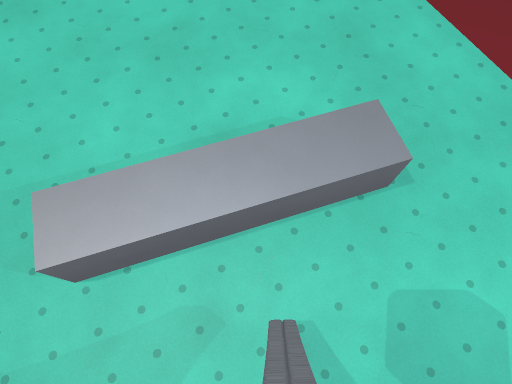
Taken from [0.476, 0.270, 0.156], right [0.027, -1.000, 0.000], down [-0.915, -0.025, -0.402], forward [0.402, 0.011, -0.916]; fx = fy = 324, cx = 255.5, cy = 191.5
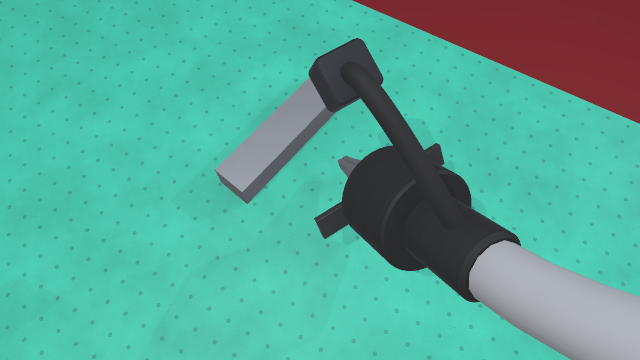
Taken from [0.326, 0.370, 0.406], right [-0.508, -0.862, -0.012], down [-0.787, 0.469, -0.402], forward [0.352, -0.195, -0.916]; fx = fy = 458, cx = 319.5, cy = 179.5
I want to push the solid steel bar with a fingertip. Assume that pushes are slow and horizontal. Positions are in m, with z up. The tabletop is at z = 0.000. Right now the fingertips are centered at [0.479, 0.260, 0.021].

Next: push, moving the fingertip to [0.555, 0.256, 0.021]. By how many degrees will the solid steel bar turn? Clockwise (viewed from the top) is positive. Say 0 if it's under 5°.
-18

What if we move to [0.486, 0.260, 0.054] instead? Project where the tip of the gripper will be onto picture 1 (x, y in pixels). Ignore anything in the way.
[289, 297]

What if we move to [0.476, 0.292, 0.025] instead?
[196, 332]

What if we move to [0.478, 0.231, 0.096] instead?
[484, 330]

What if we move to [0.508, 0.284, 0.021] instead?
[225, 251]
